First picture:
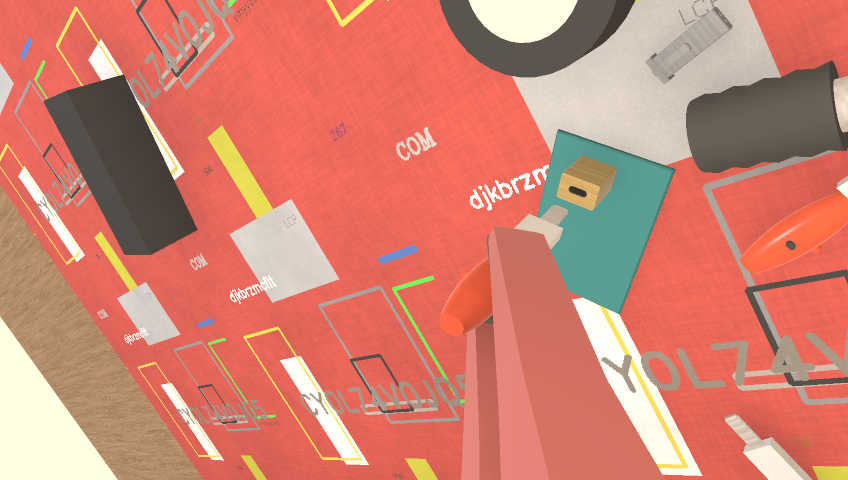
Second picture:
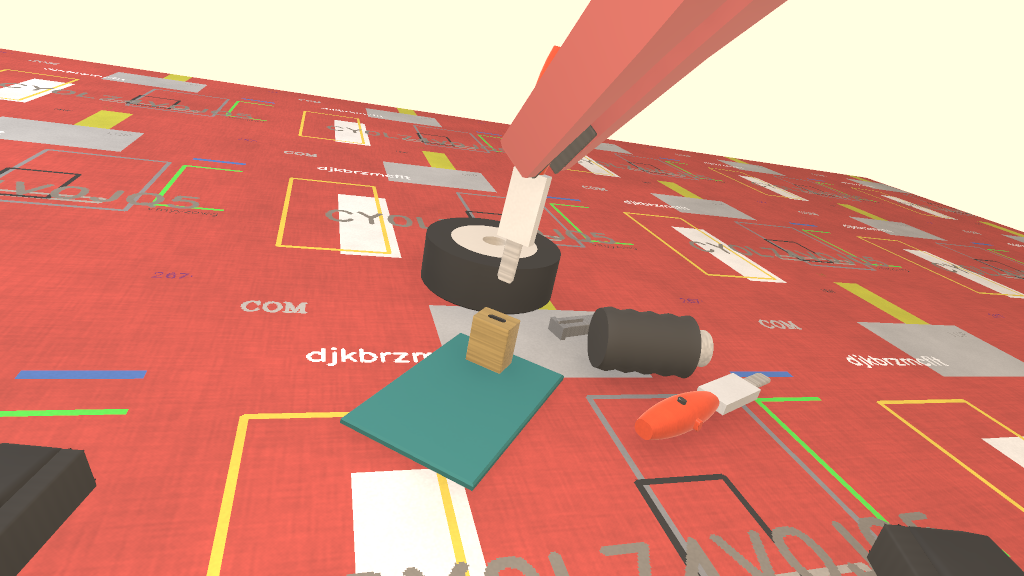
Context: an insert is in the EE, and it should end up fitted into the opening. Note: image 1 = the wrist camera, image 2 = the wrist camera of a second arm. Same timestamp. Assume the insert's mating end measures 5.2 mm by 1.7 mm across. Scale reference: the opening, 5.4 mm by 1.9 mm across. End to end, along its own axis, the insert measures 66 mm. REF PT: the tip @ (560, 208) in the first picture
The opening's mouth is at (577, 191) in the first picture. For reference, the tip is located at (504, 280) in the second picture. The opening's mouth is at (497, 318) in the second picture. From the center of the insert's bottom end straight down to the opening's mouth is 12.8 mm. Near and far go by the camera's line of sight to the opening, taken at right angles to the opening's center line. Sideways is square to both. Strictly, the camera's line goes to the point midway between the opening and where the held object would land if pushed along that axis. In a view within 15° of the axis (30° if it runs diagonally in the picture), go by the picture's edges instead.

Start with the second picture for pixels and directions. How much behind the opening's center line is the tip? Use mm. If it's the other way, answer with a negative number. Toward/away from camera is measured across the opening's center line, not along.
0.0
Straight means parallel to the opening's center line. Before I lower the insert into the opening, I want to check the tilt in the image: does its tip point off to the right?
No
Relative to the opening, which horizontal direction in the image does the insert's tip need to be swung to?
Right
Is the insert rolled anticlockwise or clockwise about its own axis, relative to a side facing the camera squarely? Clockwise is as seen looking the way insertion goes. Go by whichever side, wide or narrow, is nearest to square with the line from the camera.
Clockwise
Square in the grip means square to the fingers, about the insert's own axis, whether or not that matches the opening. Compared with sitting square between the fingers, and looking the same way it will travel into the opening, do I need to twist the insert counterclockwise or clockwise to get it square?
clockwise
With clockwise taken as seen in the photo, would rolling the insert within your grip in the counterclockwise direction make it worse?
Yes
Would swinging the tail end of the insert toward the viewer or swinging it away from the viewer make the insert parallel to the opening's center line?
Toward
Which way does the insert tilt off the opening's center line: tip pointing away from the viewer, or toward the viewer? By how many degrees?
Toward, 2°
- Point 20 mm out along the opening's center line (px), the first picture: (550, 219)
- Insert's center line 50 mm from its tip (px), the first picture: (484, 290)
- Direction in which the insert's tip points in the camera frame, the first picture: [0.53, -0.42, 0.74]
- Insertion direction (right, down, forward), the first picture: [0.56, -0.45, 0.69]
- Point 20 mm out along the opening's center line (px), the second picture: (509, 258)
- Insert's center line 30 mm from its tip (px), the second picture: (530, 183)
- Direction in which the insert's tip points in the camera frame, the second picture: [-0.24, 0.90, 0.36]
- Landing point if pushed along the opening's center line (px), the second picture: (497, 318)
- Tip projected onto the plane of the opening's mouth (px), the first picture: (577, 191)
